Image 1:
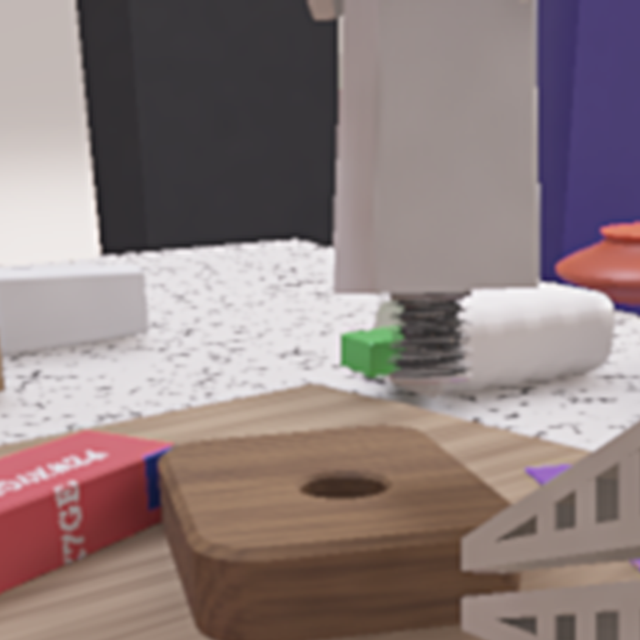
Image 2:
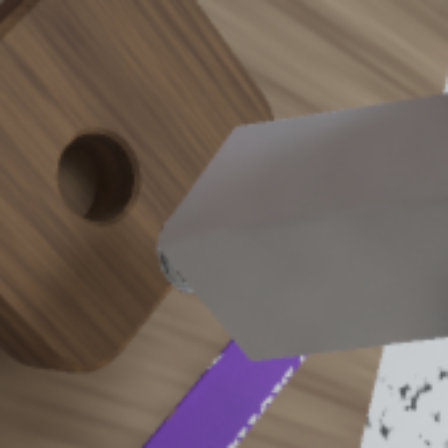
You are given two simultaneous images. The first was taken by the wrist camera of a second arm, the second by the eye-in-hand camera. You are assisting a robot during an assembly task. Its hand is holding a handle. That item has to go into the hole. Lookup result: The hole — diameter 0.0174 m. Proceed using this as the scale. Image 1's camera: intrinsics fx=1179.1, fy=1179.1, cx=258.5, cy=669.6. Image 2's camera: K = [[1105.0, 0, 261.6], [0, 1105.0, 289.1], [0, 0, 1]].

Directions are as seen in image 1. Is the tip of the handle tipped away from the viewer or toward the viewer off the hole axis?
Toward
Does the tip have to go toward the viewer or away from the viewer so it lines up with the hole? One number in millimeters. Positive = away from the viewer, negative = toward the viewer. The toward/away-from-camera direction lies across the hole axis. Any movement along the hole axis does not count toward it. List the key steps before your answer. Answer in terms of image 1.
Image 1: tip at (429, 380), hole at (343, 484)
Image 2: tip at (187, 251), hole at (99, 176)
Let g be the gap along the axis, d the offset away from image 1's camera, and s the offset to the right in image 1
s ≈ 16.3 mm
In image 1 it looks 18.8 mm out along the axis: 0.96 g + 0.29 d - 0.01 s = 18.8
In image 2 it looks 13.7 mm out along the axis: 0.52 g + 0.8 d + 0.28 s = 13.7
Solving: g = 20.3 mm, d = -1.8 mm
Final answer: +1.8
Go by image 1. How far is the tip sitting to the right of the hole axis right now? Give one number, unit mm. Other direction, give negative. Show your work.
Tip at (429, 380), hole at (343, 484)
Gap along the axis ≈ 20.4 mm
Pushed straight in, it lands at (427, 486)
Its miss has a component of 83.9 px to the right
Scale that way ≈ 5.16 px/mm
Offset = 83.9 / 5.16 = 16.3 mm
Final answer: +16.3
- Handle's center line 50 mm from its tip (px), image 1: (433, 83)
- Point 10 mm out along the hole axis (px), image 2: (126, 172)
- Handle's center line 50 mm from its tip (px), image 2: (405, 221)
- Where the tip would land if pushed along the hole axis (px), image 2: (127, 254)
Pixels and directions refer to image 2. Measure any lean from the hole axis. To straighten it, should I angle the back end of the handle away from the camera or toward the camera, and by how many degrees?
Toward the camera, 7 degrees
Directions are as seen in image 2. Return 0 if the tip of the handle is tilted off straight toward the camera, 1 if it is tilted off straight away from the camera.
0
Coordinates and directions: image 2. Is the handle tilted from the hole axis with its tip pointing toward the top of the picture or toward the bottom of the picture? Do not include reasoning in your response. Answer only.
Down
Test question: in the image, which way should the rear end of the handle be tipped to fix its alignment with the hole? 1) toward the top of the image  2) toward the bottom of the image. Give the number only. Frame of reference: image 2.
2
